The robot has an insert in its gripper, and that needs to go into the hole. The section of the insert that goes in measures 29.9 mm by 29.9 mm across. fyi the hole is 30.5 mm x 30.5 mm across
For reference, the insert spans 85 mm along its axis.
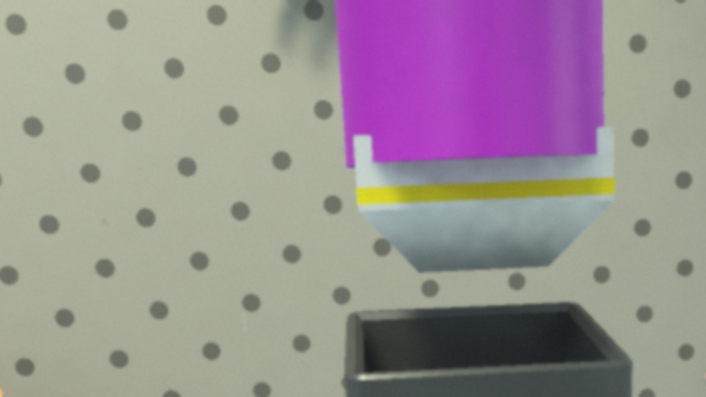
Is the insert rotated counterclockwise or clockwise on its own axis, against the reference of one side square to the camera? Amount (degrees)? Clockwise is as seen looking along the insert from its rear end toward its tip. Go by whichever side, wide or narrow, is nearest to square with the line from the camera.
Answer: Counterclockwise, 6 deg

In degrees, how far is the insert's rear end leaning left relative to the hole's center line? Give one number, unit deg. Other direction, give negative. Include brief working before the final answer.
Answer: Tip at (477, 265)
30 mm back along its center line: (467, 23)
If it were straight, that would be at (472, 20)
The difference has a component of 4.8 px left
At about 8.09 px/mm, that's 4.8 / 8.09 = 0.6 mm
Its rear end leans asin(0.6 / 30) = 1° that way, so its tip points right
Final answer: 1

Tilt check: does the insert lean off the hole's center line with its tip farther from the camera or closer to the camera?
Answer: Closer

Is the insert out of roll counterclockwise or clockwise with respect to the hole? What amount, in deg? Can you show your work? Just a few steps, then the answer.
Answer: Across its tip, its midline runs from (416, 268) to (538, 262)
Matched to the hole, that would run from (416, 268) to (538, 262)
So it's rolled about 0°
Final answer: 0 deg
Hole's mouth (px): (476, 334)
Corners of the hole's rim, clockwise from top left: (362, 313), (567, 304), (614, 358), (363, 370)
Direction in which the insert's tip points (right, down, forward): [0.04, 0.97, 0.22]
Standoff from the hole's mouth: 9.3 mm
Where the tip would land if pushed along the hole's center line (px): (479, 334)
